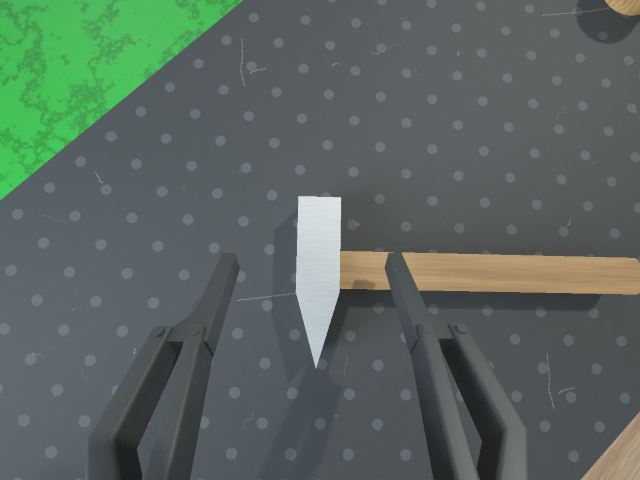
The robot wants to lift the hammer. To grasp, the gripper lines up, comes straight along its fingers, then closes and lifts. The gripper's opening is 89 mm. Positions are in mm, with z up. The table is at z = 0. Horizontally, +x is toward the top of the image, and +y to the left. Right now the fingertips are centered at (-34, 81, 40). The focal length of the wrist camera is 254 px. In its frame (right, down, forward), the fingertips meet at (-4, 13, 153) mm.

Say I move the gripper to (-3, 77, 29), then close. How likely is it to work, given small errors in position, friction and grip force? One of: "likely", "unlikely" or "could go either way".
could go either way

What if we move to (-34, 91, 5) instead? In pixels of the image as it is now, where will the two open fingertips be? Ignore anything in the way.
(238, 260) and (359, 260)

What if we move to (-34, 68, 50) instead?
(256, 261) and (413, 260)

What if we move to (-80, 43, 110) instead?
(293, 412) and (567, 407)

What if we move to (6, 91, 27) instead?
(230, 200) and (365, 200)

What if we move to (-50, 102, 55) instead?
(189, 293) and (356, 292)
